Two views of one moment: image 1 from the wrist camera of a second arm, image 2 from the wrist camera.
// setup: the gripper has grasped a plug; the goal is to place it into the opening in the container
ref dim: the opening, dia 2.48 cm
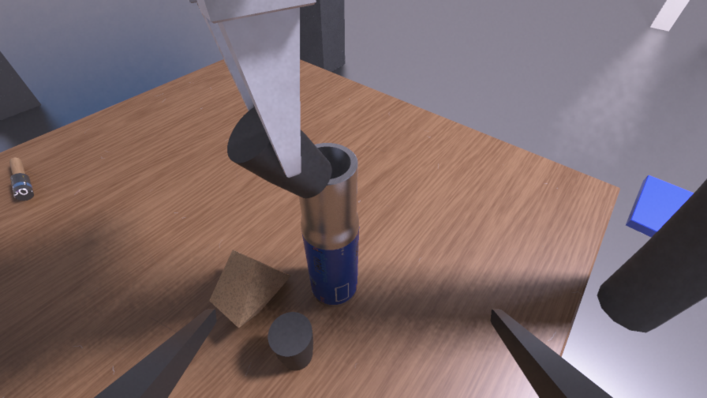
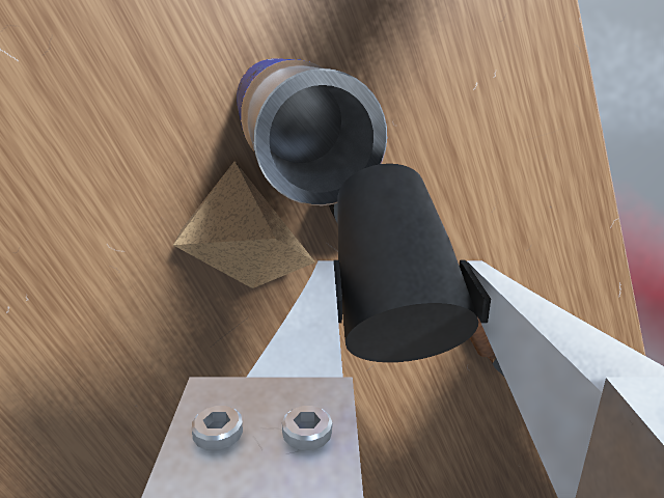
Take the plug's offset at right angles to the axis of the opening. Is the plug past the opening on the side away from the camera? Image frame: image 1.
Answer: No

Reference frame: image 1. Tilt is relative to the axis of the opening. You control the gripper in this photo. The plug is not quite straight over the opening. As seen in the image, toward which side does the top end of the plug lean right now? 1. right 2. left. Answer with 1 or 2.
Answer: 2

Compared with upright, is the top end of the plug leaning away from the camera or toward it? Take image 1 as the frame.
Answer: toward

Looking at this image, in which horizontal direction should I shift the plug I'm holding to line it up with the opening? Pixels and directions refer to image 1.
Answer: To the right.
